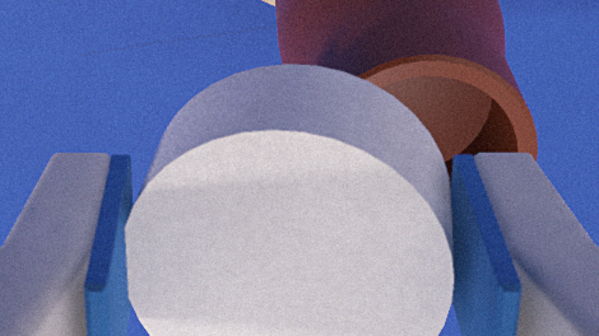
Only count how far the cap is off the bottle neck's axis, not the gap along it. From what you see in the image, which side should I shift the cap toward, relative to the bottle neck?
The right

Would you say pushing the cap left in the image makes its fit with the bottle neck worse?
Yes

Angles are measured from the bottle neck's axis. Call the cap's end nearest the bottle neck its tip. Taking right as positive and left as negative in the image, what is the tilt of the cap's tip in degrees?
8°

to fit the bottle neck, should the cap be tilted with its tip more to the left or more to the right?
left

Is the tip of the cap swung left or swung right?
It's swung right.

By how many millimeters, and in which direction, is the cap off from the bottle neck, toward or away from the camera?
4.2 mm toward the camera

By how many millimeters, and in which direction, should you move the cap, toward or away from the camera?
4.2 mm away from the camera
